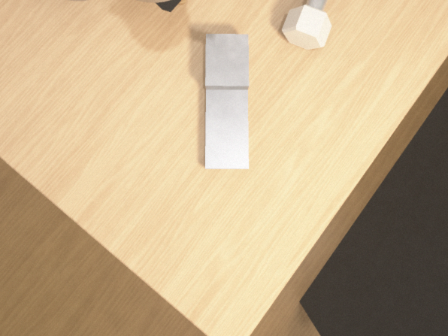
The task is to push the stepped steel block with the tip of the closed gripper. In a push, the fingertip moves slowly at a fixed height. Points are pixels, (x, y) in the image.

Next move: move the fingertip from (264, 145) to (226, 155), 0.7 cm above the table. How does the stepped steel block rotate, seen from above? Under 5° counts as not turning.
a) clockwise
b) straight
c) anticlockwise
a
